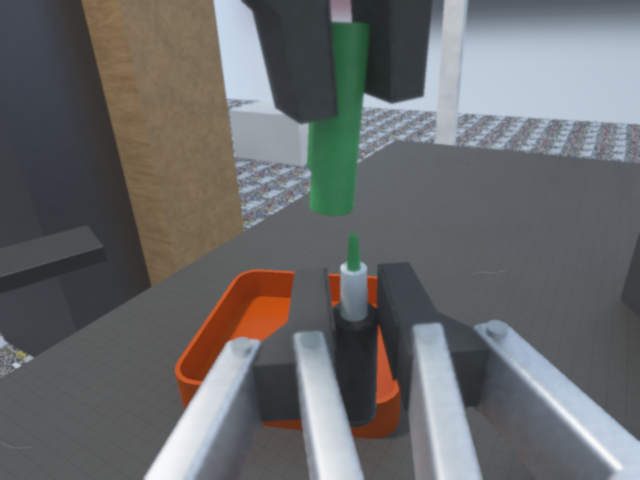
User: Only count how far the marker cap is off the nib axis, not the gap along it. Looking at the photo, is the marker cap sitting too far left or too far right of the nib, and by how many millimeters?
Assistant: Too far left, 5.8 mm
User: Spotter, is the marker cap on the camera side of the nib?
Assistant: No
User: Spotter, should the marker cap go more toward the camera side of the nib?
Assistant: Yes
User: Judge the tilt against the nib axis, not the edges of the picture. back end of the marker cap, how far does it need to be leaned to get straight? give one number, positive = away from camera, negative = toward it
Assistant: -3°
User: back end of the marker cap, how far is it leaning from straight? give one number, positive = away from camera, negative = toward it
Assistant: +3°
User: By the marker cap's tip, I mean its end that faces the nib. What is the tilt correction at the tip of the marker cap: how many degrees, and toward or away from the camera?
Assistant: 3° away from the camera
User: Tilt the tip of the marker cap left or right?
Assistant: Right
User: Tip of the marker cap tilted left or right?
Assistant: Left
